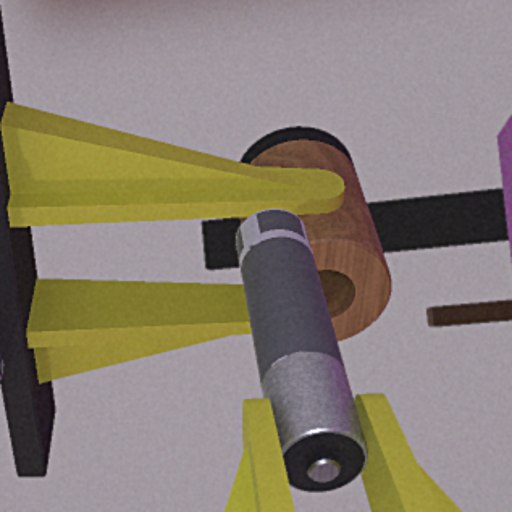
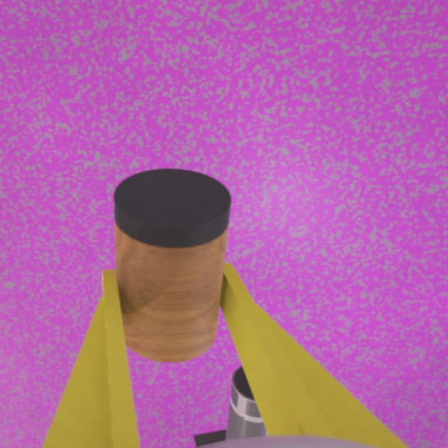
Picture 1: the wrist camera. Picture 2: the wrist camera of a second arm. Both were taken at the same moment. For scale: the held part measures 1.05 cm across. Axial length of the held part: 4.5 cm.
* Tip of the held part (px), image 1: (270, 236)
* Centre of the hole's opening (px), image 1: (322, 295)
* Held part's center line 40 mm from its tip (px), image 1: (316, 437)
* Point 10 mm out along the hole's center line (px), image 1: (332, 336)
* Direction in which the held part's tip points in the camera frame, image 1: [-0.06, -0.59, 0.81]
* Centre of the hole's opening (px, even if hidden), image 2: (165, 325)
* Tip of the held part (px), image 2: (256, 381)
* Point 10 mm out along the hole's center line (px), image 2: (164, 355)
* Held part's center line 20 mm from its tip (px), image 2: (248, 435)
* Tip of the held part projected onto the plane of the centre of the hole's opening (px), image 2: (261, 354)
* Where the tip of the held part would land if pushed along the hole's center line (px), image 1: (264, 203)
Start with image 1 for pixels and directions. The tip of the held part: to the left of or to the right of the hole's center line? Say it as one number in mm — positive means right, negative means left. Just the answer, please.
-6
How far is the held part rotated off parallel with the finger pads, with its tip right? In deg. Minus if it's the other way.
-1
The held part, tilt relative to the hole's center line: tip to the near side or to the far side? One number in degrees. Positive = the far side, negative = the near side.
2
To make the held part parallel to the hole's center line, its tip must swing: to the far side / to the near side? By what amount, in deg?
Near side, 2°
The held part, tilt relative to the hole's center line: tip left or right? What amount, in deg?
Left, 1°
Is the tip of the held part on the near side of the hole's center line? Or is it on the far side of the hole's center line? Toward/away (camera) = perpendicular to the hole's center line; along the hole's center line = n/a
Near side
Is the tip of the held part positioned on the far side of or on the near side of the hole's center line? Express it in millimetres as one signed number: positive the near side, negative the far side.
21
